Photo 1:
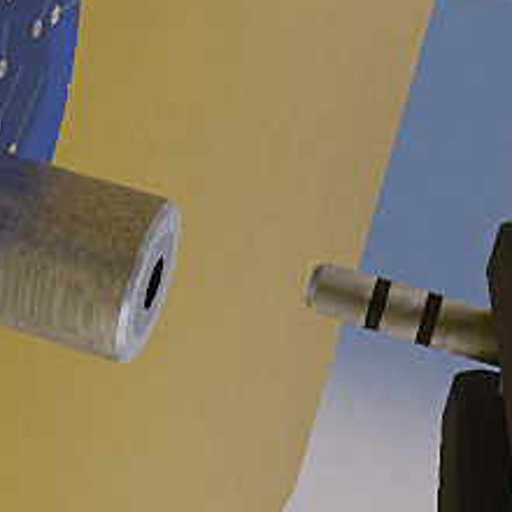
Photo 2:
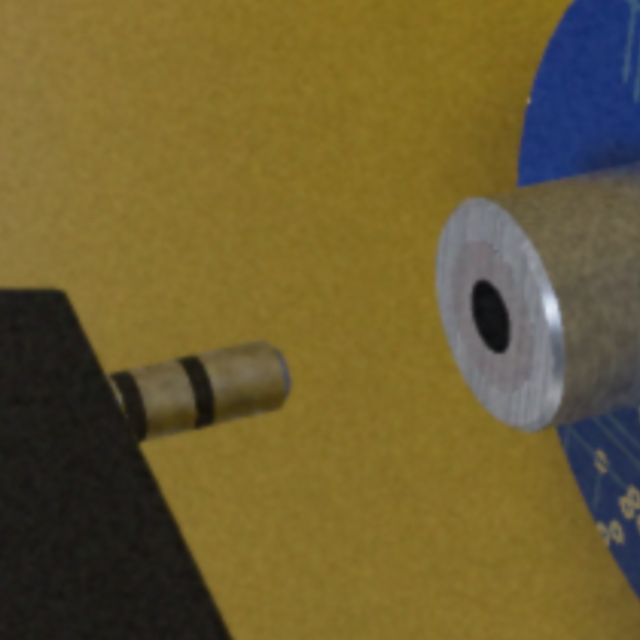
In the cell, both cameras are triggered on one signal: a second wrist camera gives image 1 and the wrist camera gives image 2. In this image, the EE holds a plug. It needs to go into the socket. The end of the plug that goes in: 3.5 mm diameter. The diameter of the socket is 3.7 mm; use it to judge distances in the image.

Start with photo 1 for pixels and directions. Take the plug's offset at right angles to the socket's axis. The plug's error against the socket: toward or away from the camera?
Away
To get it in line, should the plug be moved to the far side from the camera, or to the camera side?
To the camera side, 0.6 mm.
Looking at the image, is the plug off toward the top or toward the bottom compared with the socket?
It's off toward the top of the image.
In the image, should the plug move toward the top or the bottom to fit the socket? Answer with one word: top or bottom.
bottom
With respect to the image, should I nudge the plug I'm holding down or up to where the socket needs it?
down
